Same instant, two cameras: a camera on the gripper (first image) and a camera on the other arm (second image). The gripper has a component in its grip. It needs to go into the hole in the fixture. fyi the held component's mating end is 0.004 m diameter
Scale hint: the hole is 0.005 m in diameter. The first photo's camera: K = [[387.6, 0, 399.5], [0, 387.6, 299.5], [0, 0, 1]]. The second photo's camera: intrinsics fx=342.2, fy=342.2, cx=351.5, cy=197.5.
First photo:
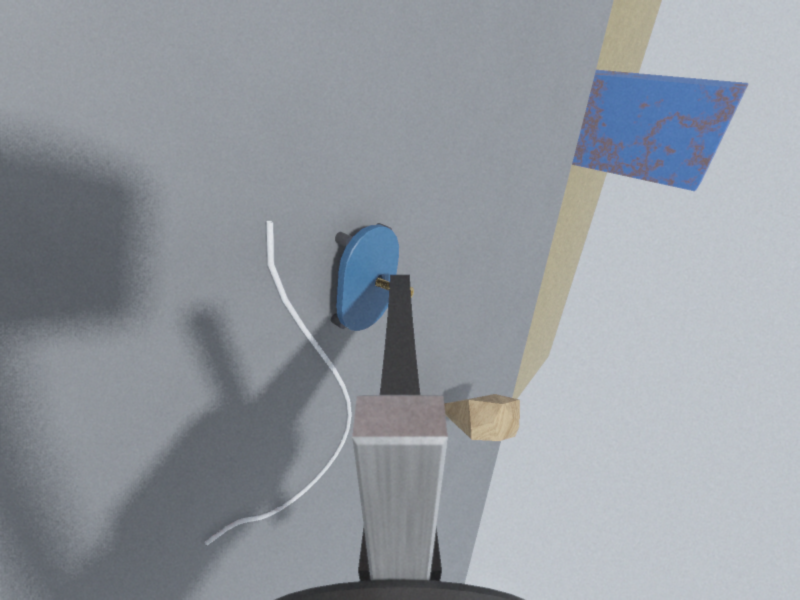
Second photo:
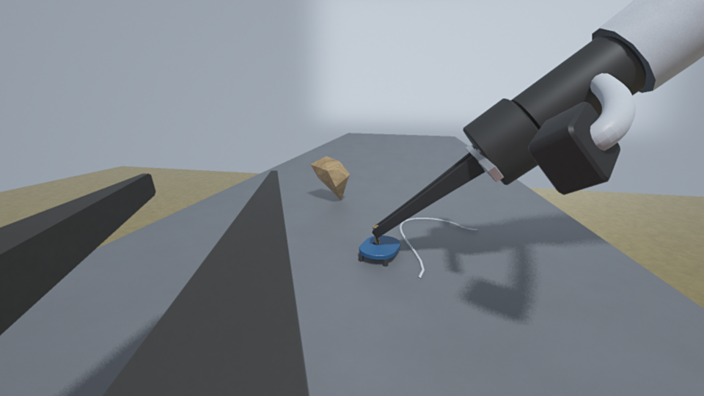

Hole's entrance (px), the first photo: (380, 280)
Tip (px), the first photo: (377, 281)
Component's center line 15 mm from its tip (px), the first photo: (405, 292)
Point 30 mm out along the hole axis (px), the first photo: (432, 307)
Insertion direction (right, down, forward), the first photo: [-0.76, -0.40, 0.52]
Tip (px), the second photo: (377, 243)
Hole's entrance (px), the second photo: (375, 243)
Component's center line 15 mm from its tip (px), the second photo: (376, 228)
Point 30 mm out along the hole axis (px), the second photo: (376, 213)
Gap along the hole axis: 0.4 mm
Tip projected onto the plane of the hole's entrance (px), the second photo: (377, 243)
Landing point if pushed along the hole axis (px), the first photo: (376, 281)

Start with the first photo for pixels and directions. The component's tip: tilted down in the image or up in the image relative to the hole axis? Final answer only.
Down

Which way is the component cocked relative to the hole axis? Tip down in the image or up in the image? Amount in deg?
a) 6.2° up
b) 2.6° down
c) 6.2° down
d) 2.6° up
c

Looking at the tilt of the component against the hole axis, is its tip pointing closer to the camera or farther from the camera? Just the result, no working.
Closer

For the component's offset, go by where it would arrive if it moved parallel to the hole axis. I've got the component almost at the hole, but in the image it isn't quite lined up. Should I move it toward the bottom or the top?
top

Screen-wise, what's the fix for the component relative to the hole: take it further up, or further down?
Take it further up on the screen.

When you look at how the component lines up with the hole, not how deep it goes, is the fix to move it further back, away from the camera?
Yes
